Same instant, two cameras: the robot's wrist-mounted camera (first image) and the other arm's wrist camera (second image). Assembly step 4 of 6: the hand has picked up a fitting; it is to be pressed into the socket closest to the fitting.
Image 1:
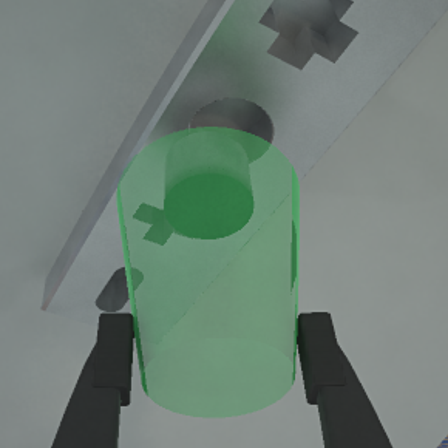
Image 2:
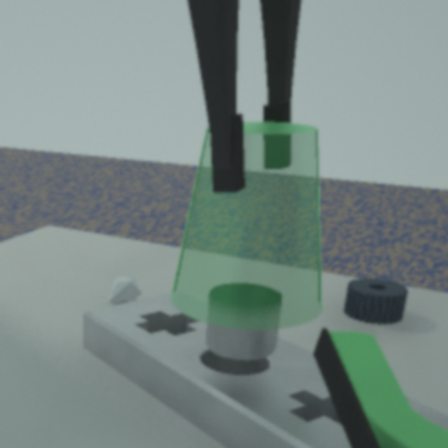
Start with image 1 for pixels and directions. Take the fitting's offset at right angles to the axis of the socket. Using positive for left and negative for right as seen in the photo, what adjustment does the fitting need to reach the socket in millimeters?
-9 mm

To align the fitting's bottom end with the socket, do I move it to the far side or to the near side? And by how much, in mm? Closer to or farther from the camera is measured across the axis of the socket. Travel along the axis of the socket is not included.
4 mm to the near side
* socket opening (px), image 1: (230, 134)
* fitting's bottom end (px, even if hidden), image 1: (206, 163)
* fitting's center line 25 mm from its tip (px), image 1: (209, 214)
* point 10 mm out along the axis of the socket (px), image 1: (232, 151)
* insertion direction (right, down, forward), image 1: [0.00, -0.77, 0.64]
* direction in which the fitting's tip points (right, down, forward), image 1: [0.00, -0.77, 0.64]
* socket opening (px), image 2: (235, 359)
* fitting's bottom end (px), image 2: (240, 346)
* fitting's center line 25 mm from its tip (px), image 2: (245, 287)
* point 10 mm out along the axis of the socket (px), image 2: (237, 338)
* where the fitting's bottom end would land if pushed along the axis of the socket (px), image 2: (237, 369)
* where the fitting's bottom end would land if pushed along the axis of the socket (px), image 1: (205, 144)

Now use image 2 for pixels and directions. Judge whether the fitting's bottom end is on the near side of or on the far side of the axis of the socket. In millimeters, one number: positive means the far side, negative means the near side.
-10

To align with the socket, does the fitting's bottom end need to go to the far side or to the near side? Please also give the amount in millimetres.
10 mm to the far side
